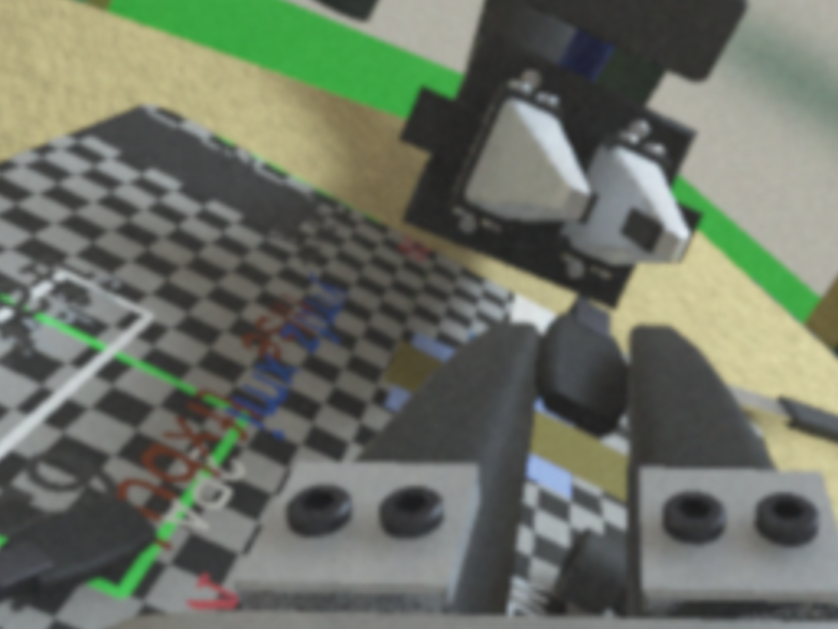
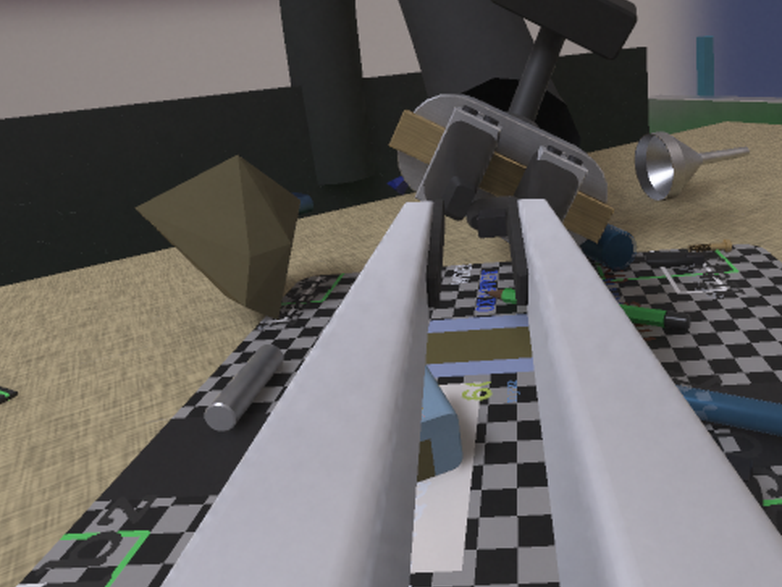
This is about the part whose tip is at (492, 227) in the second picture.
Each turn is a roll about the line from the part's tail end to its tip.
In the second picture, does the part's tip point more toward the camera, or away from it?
toward

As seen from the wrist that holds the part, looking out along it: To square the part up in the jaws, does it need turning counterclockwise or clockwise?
counterclockwise

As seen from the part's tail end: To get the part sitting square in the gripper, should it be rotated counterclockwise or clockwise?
counterclockwise

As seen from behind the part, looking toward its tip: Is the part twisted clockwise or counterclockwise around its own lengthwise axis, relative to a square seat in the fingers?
clockwise

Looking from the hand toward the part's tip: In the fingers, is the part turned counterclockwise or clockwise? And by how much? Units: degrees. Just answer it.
clockwise, 30 degrees
